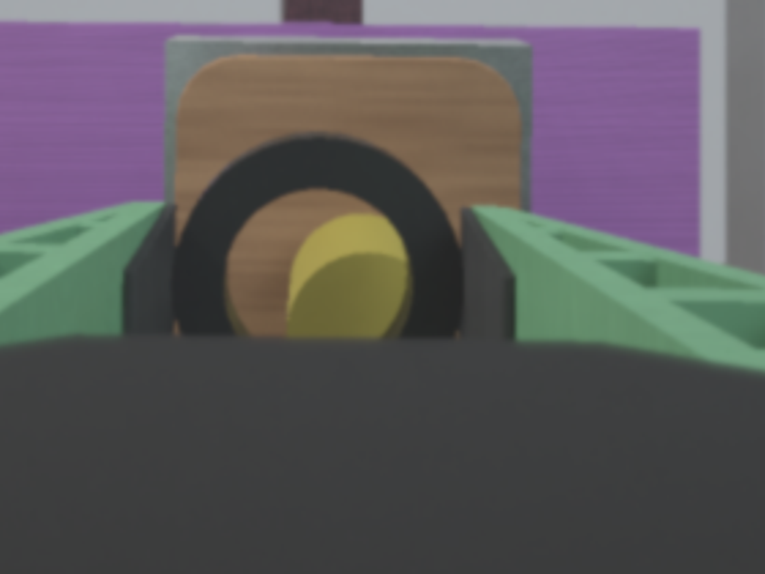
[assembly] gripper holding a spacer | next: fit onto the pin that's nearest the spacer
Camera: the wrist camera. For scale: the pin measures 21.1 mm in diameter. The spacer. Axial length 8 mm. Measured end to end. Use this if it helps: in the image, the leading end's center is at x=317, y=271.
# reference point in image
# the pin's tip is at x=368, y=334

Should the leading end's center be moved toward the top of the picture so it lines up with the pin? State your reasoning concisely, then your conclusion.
Leading end at x=317, y=271, pin at x=368, y=334
Gap along the axis ≈ 12.2 mm
Pushed straight on, it lands at x=317, y=250
Its miss has a component of 84.1 px toward the top of the picture
Scale that way ≈ 7.82 px/mm
Offset = 84.1 / 7.82 = 10.8 mm
So: No
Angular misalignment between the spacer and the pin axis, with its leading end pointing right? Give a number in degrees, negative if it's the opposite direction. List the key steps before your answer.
Leading end at x=317, y=271
10 mm back along its center line: x=318, y=288
If it were straight, that would be at x=317, y=291
The difference has a component of 1.4 px right
At about 8.91 px/mm, that's 1.4 / 8.91 = 0.2 mm
Its rear end leans asin(0.2 / 10) = 1° that way, so its leading end points left
So: -1
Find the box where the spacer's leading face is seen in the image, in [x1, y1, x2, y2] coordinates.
[178, 132, 455, 413]
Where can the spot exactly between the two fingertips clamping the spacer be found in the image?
x=317, y=271
